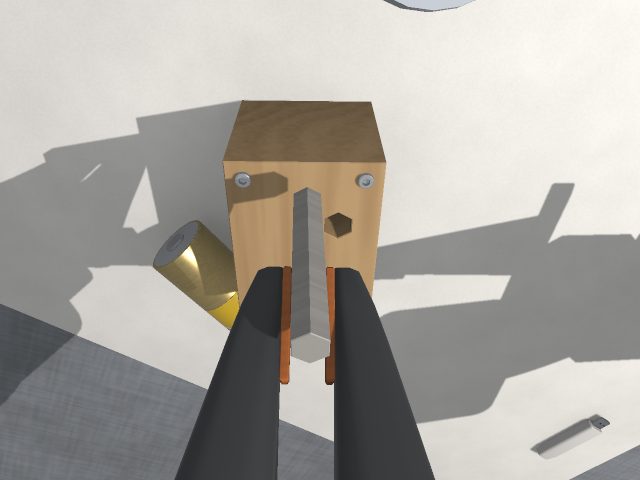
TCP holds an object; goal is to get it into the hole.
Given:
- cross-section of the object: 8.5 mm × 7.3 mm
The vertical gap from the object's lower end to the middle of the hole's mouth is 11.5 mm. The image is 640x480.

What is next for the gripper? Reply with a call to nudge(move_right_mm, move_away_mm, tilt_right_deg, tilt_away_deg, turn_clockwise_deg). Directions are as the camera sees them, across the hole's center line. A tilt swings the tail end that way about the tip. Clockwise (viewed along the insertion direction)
nudge(8.6, 16.9, -1, 0, -1)
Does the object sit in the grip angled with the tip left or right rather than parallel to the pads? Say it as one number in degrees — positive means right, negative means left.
-1.3
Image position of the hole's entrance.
(337, 226)
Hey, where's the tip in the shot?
(307, 200)
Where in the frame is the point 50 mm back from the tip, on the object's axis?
(310, 339)
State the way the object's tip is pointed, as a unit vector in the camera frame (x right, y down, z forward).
[-0.03, -0.59, 0.81]
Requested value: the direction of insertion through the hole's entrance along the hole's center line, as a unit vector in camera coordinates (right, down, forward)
[-0.01, -0.60, 0.80]
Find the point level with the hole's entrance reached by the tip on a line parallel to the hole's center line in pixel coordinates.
(307, 179)
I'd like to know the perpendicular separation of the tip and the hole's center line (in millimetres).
19 mm
